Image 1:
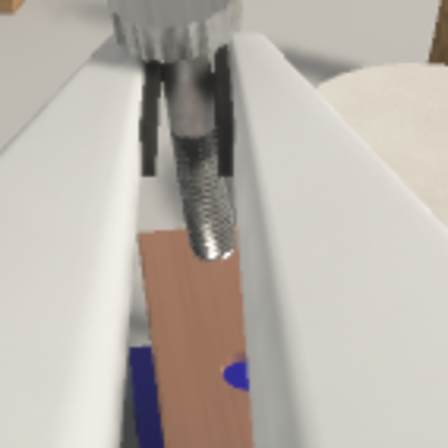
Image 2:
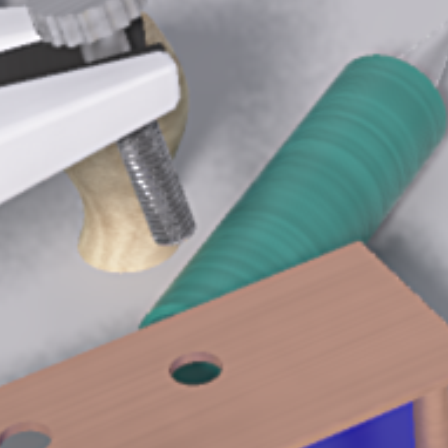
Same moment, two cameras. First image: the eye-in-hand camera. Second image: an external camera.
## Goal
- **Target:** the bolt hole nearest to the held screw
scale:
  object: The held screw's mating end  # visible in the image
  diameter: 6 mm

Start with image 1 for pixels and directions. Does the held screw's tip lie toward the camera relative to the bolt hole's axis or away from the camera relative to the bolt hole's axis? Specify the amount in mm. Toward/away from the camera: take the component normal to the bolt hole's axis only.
Away, 0.5 mm
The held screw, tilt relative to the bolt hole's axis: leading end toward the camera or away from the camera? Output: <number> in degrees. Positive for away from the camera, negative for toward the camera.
11
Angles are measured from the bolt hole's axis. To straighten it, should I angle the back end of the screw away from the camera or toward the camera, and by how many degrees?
Away from the camera, 11 degrees
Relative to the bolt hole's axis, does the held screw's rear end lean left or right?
Left
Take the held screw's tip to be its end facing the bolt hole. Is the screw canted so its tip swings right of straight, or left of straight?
Right
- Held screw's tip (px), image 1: (213, 245)
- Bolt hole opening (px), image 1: (248, 370)
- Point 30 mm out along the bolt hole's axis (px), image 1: (252, 167)
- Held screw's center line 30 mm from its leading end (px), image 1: (182, 50)
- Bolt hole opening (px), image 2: (196, 368)
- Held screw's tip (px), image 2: (175, 233)
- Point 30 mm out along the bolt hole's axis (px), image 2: (174, 180)
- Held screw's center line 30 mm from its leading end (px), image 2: (101, 38)
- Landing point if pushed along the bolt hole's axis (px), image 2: (188, 346)
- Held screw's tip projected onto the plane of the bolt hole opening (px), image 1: (212, 366)
